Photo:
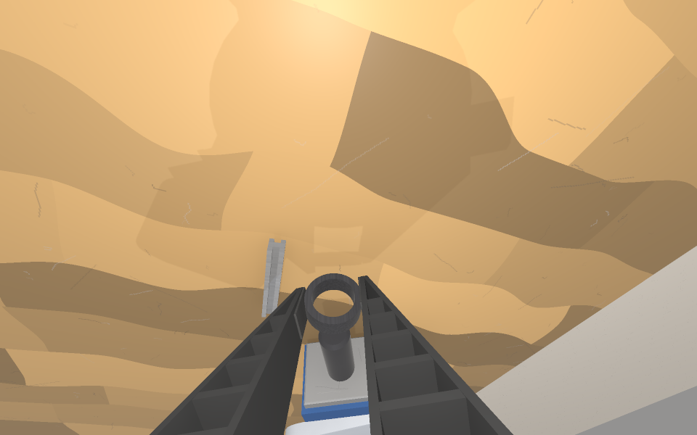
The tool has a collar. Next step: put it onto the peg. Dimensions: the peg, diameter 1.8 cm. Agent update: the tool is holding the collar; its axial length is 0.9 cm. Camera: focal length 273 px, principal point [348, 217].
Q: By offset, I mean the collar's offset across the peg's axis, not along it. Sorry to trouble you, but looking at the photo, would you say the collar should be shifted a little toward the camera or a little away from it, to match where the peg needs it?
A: away
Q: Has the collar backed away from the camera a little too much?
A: No
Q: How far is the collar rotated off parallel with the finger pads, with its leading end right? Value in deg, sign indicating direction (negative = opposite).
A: -12
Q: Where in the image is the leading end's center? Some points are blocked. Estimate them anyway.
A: [333, 307]
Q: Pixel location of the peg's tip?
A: [333, 332]
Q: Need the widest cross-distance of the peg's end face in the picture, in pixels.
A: 25 px
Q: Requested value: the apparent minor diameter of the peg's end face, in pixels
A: 23 px
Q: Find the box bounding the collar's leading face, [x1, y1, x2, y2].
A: [305, 284, 360, 334]
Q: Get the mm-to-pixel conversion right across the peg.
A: 1.8
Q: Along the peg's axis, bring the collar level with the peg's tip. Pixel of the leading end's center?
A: [339, 339]
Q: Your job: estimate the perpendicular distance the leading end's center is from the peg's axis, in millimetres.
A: 5.3 mm
